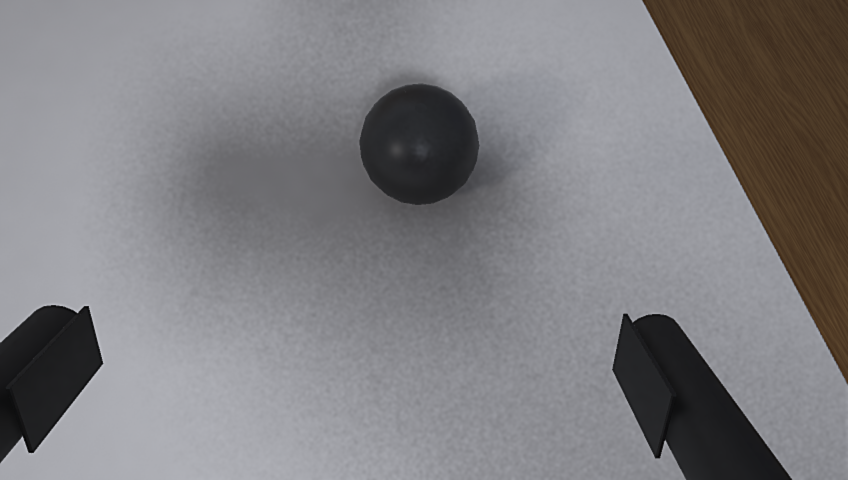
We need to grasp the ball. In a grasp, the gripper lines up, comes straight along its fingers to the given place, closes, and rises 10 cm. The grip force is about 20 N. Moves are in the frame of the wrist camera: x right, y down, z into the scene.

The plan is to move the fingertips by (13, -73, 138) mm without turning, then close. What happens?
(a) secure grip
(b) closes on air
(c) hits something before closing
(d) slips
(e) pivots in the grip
a

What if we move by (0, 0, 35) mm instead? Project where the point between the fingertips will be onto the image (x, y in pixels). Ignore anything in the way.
(374, 316)

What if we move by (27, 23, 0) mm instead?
(491, 448)
